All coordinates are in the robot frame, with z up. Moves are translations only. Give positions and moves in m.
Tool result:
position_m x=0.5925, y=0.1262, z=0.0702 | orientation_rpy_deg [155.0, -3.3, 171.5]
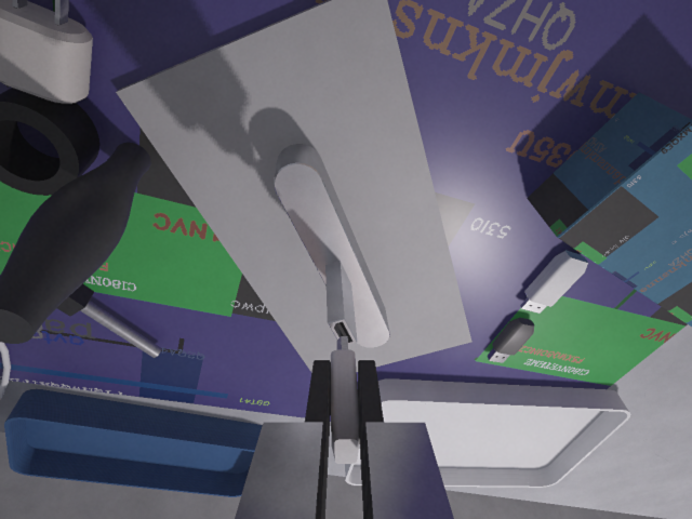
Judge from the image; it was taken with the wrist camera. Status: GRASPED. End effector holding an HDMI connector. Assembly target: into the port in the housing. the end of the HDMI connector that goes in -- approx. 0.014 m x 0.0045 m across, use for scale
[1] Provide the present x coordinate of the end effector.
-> 0.5925

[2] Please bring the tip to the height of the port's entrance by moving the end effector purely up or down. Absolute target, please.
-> x=0.5925, y=0.1262, z=0.0604

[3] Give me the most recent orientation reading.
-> [155.0, -3.3, 171.5]

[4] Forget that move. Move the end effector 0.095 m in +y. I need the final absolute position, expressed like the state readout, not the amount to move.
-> x=0.5925, y=0.2212, z=0.0702
